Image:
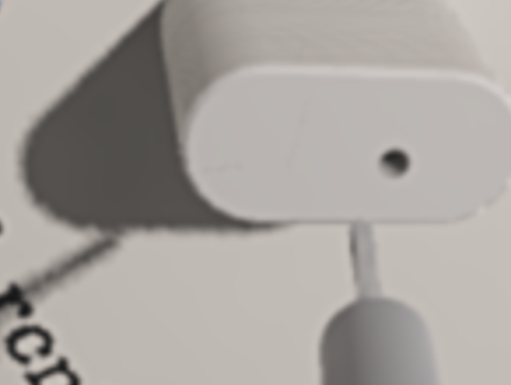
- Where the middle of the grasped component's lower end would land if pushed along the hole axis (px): (344, 178)
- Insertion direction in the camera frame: [-0.19, -0.55, 0.82]

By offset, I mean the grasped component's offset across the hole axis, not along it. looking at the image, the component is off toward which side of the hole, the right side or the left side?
the left side

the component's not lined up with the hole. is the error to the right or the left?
to the left

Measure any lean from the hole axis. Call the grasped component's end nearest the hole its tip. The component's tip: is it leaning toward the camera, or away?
away
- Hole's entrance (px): (394, 163)
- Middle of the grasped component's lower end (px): (359, 219)
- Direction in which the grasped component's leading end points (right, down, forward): [-0.07, -0.44, 0.90]

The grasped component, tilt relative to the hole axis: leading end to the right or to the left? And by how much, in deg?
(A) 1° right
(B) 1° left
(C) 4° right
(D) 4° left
C

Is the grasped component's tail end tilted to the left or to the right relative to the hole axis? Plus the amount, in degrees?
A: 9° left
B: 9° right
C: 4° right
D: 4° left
D
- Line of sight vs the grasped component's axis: 20°
